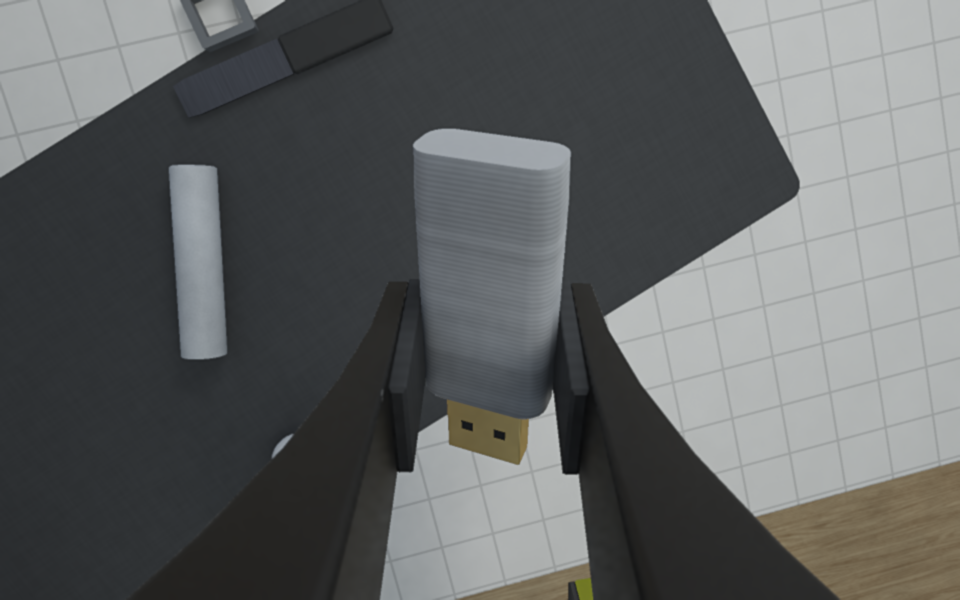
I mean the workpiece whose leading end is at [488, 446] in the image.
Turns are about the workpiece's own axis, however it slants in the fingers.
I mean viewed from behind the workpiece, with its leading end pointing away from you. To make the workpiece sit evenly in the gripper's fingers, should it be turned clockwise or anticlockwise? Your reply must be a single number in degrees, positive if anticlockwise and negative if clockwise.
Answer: 20
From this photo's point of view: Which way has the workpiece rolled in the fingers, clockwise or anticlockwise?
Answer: Clockwise
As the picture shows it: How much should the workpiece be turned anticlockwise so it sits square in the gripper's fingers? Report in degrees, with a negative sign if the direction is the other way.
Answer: 20
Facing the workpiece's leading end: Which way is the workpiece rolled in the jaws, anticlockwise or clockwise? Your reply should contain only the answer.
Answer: Anticlockwise
